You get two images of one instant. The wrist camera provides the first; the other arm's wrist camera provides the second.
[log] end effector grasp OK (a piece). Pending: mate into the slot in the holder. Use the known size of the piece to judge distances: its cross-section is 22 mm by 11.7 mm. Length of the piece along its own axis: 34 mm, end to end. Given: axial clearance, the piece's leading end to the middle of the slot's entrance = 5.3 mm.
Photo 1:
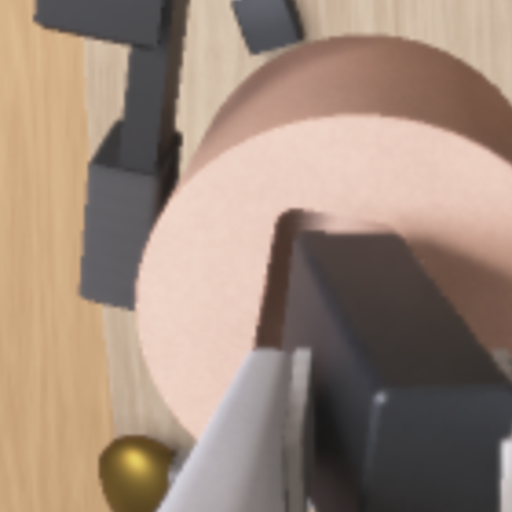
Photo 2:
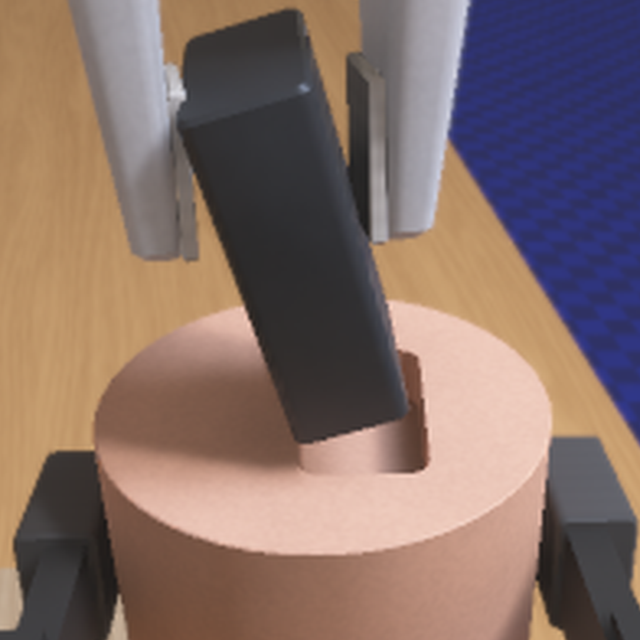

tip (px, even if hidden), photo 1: (339, 324)
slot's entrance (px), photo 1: (323, 312)
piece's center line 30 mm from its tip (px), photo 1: (418, 475)
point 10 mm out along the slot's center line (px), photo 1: (317, 353)
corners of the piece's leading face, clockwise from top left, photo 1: (297, 233), (400, 235), (378, 408), (279, 408)
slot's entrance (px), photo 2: (362, 407)
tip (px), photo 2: (345, 373)
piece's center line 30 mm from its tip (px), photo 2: (256, 106)
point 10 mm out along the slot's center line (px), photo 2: (361, 327)
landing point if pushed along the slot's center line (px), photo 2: (346, 416)
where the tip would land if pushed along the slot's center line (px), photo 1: (341, 303)
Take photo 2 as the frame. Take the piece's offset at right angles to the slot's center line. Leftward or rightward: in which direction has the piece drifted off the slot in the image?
Leftward
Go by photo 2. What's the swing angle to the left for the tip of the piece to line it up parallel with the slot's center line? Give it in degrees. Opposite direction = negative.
14
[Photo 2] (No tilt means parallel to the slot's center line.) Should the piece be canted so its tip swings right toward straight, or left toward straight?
Left
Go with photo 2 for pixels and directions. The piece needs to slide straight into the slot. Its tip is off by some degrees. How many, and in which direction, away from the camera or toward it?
2 degrees, away from the camera.
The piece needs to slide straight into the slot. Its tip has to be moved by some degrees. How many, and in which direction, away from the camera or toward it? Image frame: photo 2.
2 degrees, toward the camera.
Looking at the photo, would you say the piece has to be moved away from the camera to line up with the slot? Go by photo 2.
Yes
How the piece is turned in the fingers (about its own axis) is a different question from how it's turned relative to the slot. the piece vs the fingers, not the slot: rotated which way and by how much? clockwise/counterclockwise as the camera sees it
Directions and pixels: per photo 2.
clockwise, 7°
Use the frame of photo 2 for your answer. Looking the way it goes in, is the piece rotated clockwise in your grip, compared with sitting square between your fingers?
Yes
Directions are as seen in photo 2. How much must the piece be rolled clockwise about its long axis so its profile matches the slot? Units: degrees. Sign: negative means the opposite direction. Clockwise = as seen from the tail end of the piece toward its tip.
4
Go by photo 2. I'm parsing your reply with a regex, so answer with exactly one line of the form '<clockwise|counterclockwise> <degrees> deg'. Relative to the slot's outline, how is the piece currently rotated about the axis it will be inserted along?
counterclockwise 4 deg
